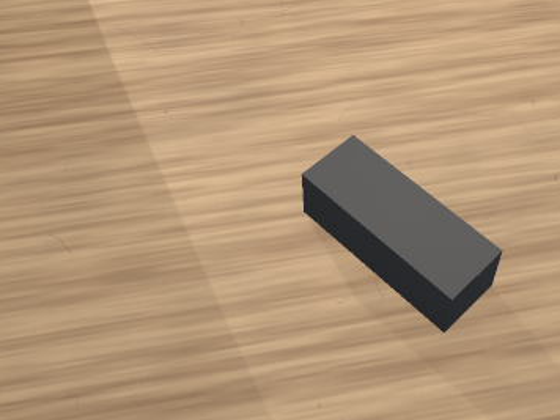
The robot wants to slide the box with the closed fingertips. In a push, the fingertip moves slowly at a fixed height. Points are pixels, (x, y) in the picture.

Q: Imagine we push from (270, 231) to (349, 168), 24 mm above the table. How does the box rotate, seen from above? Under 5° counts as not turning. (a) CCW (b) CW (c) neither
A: b
